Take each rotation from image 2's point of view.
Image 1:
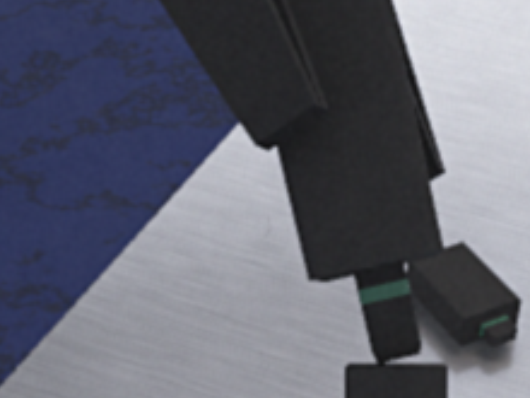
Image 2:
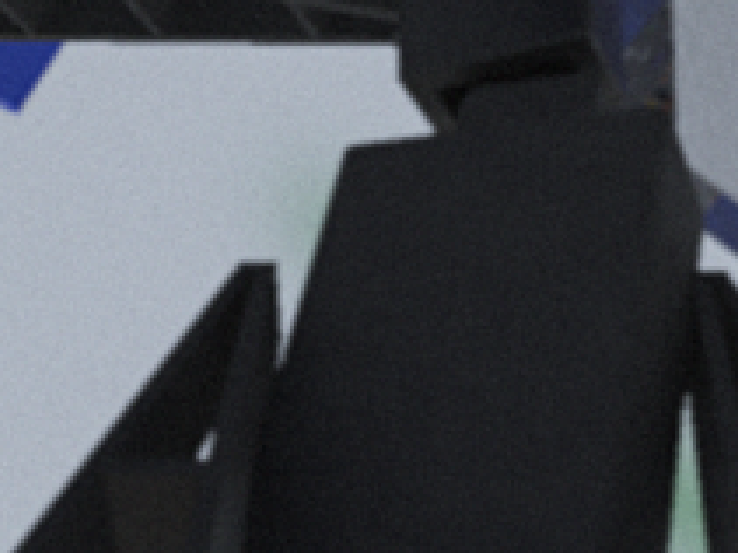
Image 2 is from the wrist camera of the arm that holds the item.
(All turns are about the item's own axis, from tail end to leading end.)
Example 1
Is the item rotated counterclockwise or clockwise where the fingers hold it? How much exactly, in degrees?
counterclockwise, 19 degrees
